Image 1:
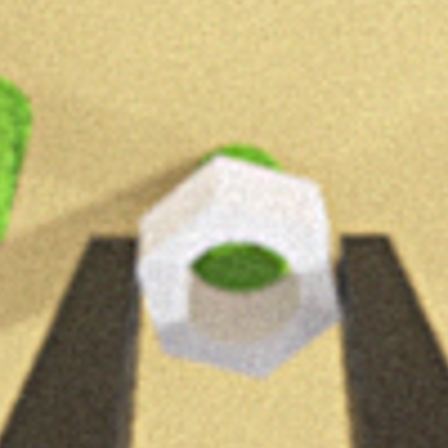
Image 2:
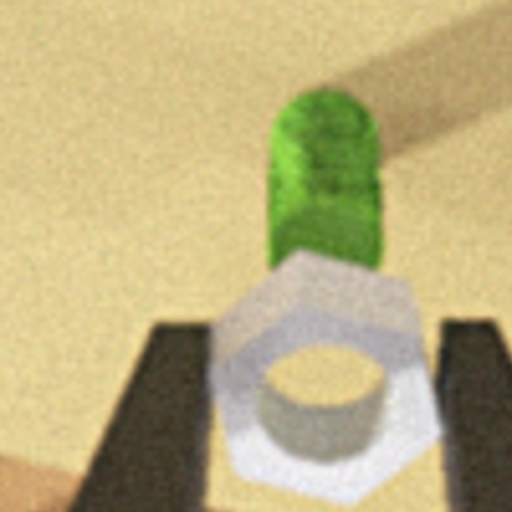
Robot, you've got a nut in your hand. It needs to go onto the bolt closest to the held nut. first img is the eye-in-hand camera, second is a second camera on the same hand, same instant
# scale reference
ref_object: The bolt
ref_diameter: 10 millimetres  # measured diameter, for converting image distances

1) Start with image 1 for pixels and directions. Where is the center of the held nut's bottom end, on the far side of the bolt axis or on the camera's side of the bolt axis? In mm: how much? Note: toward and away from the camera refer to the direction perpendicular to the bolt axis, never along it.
Camera's side, 7.2 mm
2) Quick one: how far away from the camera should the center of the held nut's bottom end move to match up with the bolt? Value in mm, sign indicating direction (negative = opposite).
+7.2
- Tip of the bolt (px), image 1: (239, 293)
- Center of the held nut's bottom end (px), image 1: (239, 243)
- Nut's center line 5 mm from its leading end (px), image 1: (239, 271)
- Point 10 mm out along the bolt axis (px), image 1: (239, 353)
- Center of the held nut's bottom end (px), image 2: (325, 348)
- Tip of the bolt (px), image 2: (325, 252)
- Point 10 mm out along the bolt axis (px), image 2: (326, 315)
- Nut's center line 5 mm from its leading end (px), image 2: (325, 381)
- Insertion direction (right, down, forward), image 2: [0.00, -0.45, 0.89]
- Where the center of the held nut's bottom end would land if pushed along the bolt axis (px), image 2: (324, 330)
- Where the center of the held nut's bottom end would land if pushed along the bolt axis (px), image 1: (239, 227)
